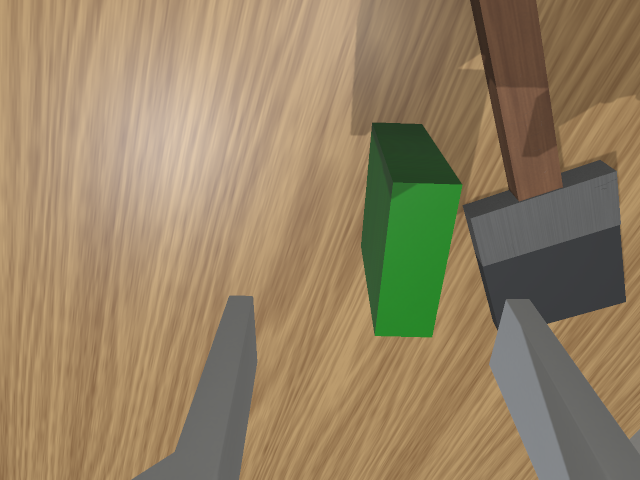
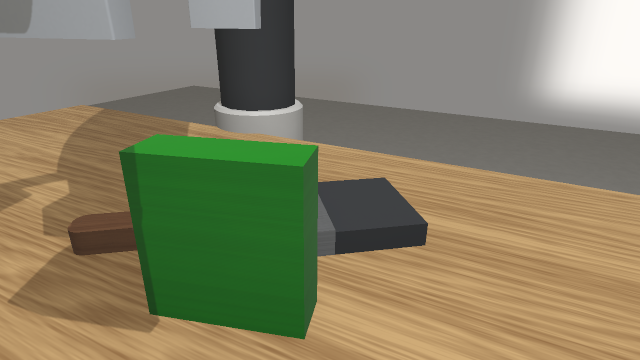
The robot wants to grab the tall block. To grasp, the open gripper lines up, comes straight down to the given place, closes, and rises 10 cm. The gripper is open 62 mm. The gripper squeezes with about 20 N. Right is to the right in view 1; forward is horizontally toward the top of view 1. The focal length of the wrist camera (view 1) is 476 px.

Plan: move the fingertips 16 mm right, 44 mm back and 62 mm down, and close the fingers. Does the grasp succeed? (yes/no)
no

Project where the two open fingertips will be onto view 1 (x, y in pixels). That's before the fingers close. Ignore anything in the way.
(317, 314) and (466, 316)

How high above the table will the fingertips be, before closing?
36 mm

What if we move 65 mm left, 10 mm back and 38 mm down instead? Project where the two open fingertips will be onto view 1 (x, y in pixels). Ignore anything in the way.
(77, 280) and (262, 282)

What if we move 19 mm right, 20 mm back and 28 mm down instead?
(326, 321) and (514, 323)

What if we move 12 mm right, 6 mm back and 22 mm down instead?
(305, 298) and (509, 300)

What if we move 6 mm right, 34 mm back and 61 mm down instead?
(293, 296) and (447, 298)

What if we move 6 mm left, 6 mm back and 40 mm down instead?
(252, 265) and (437, 267)

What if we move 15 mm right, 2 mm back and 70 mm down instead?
(316, 215) and (476, 217)

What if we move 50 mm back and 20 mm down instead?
(271, 404) and (451, 406)
